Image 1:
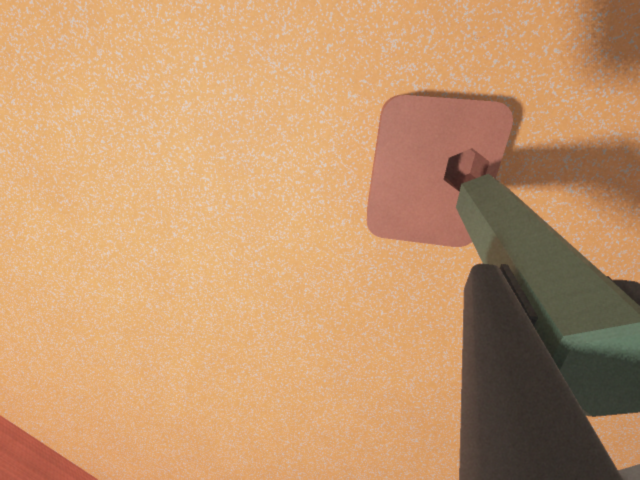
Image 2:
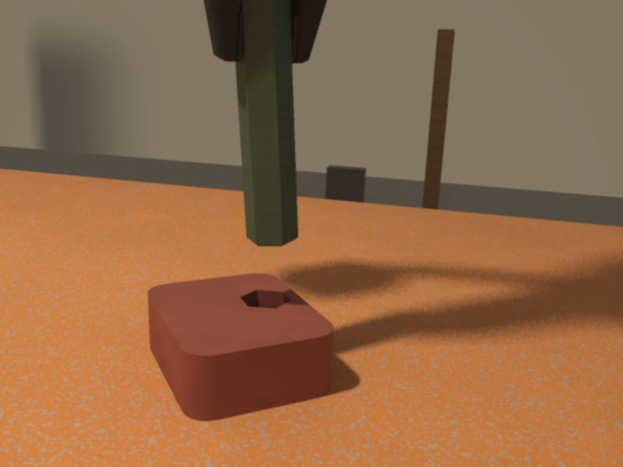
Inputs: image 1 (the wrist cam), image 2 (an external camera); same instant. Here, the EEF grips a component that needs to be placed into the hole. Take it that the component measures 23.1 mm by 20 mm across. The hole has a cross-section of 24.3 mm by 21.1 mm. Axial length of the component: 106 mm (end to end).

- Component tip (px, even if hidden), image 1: (480, 197)
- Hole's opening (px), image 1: (465, 170)
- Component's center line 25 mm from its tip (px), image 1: (495, 216)
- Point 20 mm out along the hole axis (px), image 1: (476, 179)
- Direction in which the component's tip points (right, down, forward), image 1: [0.24, -0.41, 0.88]
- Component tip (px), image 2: (272, 239)
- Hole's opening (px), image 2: (265, 298)
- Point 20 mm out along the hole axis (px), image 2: (266, 257)
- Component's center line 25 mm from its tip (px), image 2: (269, 184)
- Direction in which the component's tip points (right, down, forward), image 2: [0.03, 0.95, 0.32]
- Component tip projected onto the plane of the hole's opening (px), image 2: (271, 303)
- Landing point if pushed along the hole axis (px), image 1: (464, 181)

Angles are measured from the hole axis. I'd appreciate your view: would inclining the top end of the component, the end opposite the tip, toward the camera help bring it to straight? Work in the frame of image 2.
No

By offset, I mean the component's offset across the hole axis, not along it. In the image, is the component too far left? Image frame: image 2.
No

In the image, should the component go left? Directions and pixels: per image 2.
Yes

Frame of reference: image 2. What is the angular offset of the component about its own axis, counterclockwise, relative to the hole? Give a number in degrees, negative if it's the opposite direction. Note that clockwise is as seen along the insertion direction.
1

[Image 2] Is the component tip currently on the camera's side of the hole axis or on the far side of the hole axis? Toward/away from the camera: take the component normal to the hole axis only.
Camera's side

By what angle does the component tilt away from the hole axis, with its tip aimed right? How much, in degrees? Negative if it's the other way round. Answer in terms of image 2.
4

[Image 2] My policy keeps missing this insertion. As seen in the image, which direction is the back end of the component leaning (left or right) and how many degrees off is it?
Left, 4 degrees
